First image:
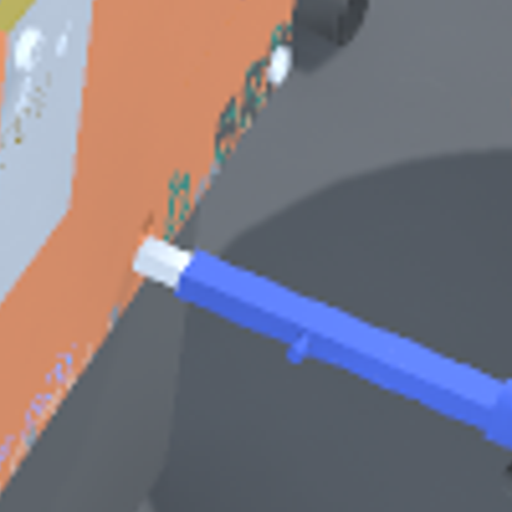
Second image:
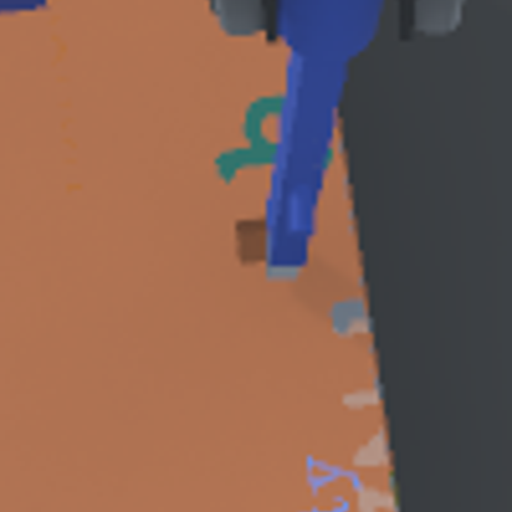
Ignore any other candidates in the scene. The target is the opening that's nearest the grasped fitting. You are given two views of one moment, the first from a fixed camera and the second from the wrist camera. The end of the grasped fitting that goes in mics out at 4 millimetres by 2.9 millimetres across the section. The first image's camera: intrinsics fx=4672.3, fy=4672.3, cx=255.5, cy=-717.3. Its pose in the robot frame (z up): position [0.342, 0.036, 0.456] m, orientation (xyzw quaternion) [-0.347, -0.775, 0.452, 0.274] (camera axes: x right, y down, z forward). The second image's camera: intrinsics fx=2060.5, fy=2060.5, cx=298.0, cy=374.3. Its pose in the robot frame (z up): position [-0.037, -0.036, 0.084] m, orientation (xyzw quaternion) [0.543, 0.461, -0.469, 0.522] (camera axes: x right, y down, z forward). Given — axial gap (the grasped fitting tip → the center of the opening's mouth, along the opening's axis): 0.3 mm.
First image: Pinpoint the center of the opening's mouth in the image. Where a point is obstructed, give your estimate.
x=147, y=226
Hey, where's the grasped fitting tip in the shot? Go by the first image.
x=140, y=252
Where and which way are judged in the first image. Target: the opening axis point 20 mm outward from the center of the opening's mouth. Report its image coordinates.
x=292, y=275
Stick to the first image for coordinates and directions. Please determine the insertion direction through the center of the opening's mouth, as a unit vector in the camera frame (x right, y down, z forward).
[-0.93, -0.25, 0.28]
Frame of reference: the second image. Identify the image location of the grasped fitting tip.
x=281, y=260
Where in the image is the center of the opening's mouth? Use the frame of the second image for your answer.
x=256, y=240
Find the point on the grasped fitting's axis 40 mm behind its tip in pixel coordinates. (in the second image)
x=315, y=70
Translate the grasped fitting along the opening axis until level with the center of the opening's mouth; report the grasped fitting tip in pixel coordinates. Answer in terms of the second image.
x=281, y=261
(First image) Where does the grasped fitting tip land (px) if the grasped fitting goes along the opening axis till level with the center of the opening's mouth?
x=138, y=251
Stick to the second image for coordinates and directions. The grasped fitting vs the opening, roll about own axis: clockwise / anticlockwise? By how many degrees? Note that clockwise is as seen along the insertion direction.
Can't tell exactly from this view: probably between 24 degrees clockwise and 8 degrees anticlockwise. A closer look or another angle would help.
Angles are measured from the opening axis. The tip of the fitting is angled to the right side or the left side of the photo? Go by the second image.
It is angled to the left side.
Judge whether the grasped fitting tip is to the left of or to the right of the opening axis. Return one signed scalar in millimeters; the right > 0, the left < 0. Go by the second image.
2.3
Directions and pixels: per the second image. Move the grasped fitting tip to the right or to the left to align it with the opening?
Left
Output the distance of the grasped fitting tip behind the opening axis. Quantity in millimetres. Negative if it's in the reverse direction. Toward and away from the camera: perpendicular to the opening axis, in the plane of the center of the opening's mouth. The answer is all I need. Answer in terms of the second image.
-2.5
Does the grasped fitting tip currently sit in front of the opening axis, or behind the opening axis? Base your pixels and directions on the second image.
In front
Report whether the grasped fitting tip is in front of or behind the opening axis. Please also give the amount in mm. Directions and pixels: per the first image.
In front, 0.6 mm
